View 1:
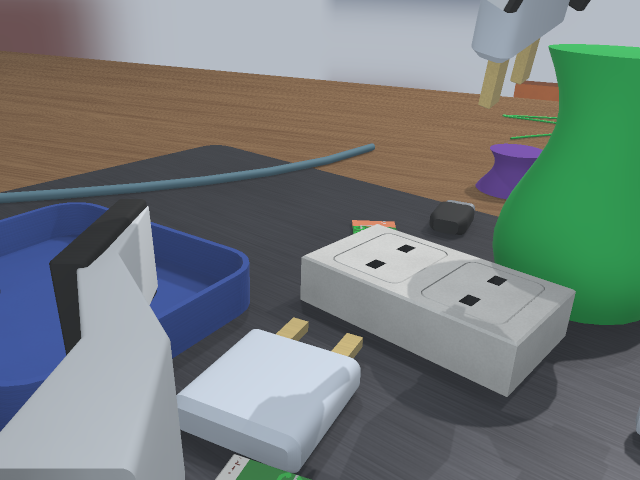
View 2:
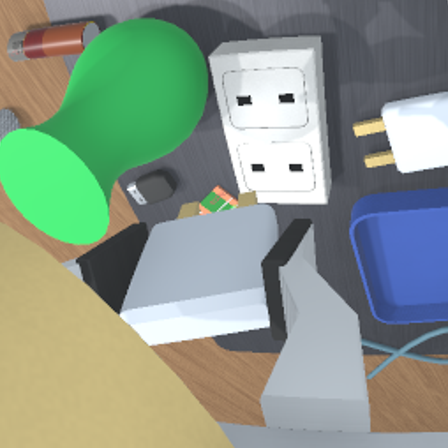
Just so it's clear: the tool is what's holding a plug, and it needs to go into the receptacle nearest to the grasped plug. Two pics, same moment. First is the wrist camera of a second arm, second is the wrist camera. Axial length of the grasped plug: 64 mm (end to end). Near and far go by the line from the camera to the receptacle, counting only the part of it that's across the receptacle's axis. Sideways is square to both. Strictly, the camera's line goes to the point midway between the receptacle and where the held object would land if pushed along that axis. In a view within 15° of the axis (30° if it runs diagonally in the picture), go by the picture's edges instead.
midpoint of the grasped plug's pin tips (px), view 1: x=504, y=92
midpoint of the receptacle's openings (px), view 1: x=483, y=290
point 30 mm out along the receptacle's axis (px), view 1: x=496, y=215
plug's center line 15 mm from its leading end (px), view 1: x=515, y=48
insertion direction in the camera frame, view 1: [-0.04, 0.91, 0.41]
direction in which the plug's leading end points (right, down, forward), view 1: [-0.03, 0.73, 0.68]
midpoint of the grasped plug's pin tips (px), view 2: x=219, y=201
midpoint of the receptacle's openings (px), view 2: x=265, y=99
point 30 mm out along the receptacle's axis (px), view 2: x=247, y=130
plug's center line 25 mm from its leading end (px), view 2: x=211, y=238
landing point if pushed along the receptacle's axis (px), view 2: x=266, y=107
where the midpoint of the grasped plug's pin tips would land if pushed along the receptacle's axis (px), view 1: x=473, y=286

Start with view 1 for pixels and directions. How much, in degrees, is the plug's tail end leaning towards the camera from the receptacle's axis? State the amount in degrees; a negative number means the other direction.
18

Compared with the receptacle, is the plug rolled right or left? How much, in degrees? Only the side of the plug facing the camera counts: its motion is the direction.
2 degrees right

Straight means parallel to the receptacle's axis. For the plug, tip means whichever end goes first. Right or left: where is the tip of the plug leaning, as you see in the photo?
left

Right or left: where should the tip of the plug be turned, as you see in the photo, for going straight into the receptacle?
right

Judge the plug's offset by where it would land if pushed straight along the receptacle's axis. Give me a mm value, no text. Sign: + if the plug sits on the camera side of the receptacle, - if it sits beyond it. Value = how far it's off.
-2

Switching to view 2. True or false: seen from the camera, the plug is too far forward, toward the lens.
False

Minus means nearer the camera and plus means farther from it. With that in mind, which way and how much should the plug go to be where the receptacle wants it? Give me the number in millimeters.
-3 mm
